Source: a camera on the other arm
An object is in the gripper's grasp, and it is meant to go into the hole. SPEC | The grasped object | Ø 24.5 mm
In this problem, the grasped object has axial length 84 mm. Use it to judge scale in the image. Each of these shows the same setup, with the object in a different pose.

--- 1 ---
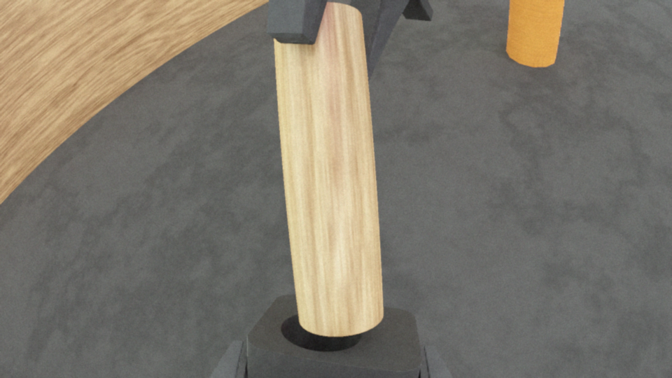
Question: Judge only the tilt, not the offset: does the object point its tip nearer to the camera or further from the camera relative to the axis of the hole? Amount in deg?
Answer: 0°

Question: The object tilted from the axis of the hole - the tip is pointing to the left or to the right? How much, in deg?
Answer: 10° right

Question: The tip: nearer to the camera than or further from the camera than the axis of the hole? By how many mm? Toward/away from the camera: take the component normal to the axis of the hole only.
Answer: 3 mm nearer

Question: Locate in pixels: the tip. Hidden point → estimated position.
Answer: (341, 315)

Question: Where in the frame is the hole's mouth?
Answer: (321, 330)

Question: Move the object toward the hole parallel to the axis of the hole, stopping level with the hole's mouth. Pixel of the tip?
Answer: (338, 337)

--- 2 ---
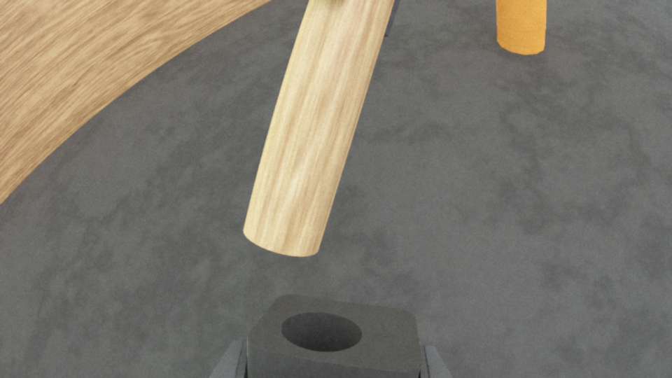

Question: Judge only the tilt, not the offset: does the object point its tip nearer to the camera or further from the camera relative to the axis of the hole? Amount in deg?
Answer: 5° further

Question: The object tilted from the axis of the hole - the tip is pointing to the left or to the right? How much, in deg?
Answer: 11° left

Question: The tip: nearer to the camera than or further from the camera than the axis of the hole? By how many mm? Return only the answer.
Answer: 11 mm further

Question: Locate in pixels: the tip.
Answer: (281, 238)

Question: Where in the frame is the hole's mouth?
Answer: (321, 330)

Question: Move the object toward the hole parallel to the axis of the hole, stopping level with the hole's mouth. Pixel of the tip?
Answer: (277, 311)
